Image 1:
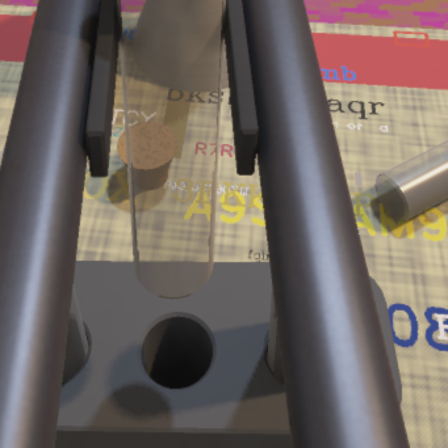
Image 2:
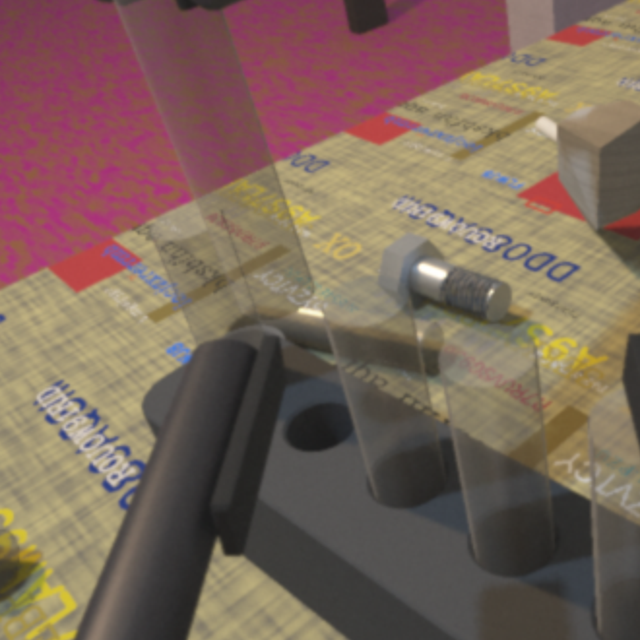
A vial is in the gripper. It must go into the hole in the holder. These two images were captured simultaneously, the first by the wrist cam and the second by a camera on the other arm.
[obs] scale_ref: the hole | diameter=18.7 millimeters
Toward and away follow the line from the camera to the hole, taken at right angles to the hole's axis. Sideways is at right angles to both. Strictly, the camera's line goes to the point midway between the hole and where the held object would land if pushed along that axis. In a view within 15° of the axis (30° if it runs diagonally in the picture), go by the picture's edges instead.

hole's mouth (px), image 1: (176,349)
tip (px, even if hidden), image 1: (173,264)
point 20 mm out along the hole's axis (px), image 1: (173,309)
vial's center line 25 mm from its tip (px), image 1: (173,194)
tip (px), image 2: (278,299)
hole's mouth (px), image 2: (320,424)
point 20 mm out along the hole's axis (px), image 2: (302,366)
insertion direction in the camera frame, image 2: [0.11, 0.79, 0.60]
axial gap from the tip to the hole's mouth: 40.0 mm
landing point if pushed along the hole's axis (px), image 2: (318,422)
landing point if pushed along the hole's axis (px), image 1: (180,349)
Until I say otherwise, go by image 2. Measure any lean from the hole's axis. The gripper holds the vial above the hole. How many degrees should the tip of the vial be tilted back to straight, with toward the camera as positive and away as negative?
-2°
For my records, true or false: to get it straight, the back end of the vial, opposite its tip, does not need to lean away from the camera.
True
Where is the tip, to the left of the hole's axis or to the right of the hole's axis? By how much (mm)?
0.5 mm left
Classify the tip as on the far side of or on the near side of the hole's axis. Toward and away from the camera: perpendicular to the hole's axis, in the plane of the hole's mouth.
far side
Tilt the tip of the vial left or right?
Left
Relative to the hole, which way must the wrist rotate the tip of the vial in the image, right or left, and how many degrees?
Left, 2 degrees
